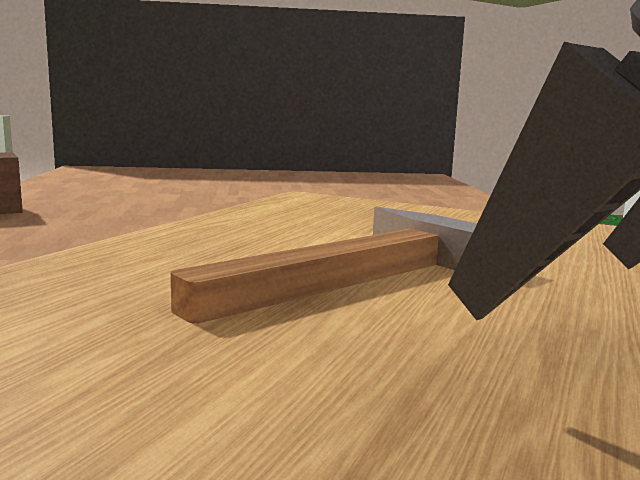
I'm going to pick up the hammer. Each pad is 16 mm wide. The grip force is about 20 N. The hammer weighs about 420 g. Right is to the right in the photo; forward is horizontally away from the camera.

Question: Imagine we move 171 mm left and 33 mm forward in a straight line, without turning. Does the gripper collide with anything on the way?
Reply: No.
